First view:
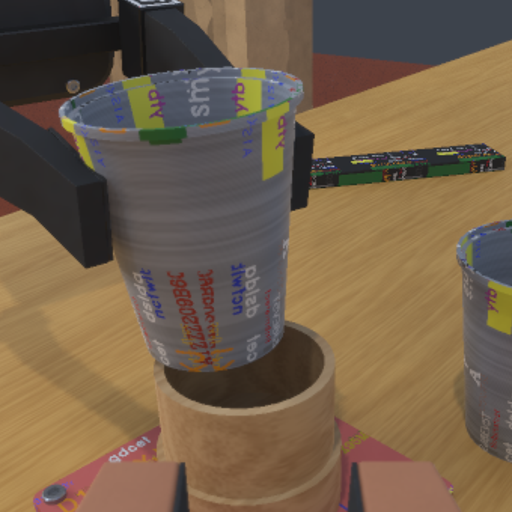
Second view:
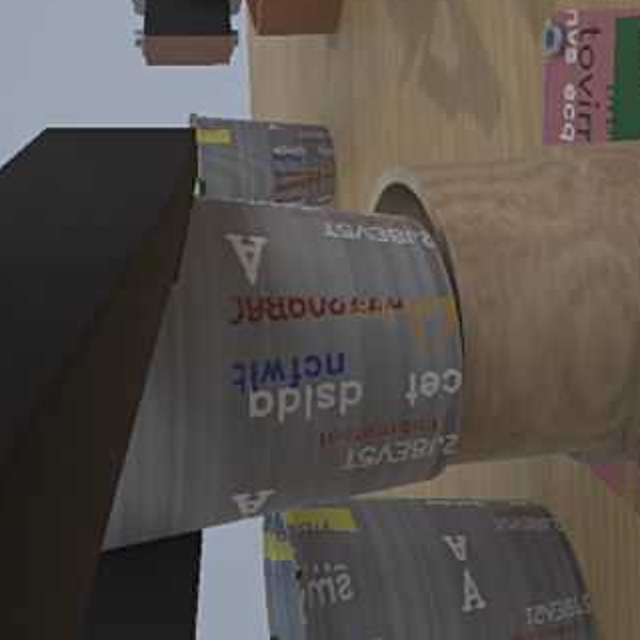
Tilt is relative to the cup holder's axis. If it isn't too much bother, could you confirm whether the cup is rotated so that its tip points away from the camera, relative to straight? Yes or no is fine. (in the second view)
Yes

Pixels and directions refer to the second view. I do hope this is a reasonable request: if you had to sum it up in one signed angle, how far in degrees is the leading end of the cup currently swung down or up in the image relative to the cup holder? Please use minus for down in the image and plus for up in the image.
-2°

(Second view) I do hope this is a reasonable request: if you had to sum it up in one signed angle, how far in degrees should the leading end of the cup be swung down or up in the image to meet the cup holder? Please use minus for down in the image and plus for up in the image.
+2°

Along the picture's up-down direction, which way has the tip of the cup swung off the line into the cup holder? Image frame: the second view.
Downward

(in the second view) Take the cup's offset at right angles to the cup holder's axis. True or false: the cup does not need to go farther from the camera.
False

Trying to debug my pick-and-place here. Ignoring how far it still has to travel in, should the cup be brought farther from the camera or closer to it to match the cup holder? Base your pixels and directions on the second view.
Farther

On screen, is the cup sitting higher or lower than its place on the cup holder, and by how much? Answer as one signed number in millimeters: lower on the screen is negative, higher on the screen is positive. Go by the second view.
-4.7 mm
